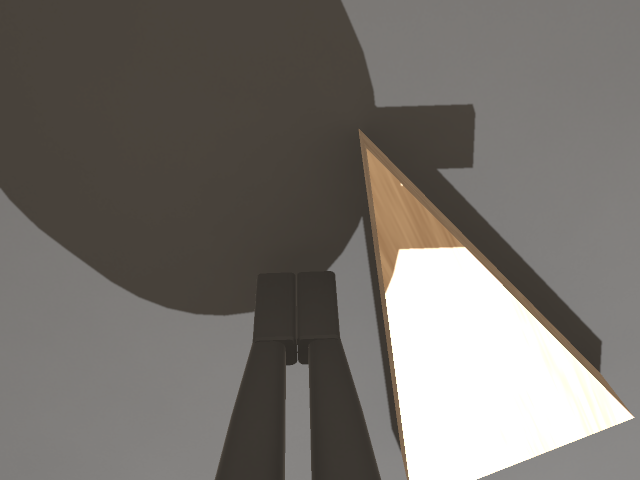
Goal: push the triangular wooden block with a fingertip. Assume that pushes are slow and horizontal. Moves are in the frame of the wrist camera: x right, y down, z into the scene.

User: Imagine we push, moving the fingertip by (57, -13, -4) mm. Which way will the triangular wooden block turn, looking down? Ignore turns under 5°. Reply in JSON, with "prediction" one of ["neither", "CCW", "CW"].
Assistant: {"prediction": "CW"}

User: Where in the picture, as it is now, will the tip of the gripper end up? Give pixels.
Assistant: (539, 230)

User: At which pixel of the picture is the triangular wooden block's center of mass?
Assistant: (467, 352)
